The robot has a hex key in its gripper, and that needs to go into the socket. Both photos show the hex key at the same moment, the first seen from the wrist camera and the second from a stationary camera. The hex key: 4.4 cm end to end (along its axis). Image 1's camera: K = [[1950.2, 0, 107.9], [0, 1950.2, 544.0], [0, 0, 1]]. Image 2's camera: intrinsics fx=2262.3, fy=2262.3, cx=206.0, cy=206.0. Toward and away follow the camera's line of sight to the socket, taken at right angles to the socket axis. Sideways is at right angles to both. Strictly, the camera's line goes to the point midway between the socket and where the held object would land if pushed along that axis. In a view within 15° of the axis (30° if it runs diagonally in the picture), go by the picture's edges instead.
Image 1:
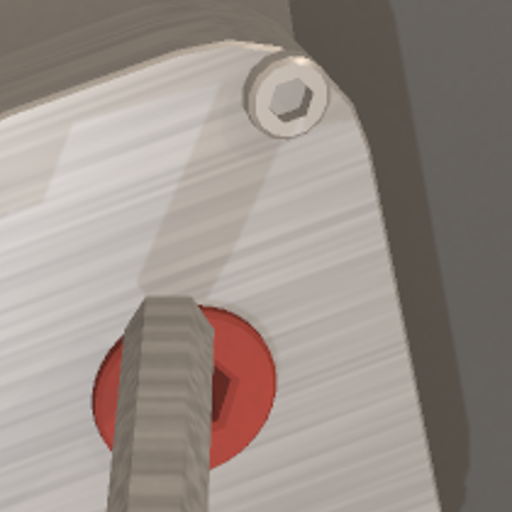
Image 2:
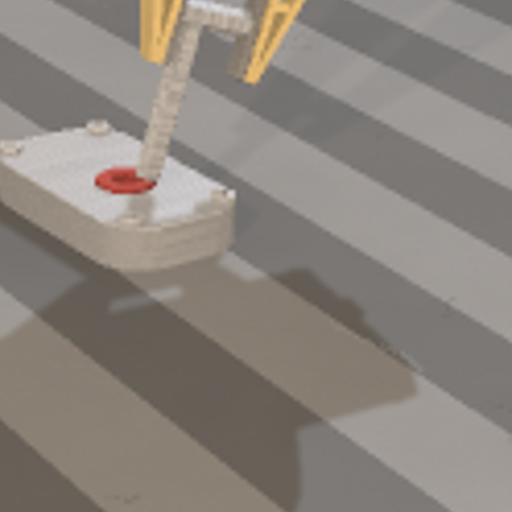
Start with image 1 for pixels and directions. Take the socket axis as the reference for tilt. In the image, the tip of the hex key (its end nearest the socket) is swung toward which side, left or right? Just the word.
right
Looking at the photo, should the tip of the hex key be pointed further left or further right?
It should be pointed further left.
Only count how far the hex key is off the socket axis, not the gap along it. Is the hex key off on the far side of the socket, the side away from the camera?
No
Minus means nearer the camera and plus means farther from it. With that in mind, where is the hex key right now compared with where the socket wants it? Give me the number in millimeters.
-8 mm
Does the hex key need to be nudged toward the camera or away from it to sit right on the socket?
Away from it
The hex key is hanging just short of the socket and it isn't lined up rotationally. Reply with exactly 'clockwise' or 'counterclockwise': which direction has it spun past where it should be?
clockwise
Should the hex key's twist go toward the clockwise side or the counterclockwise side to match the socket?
counterclockwise
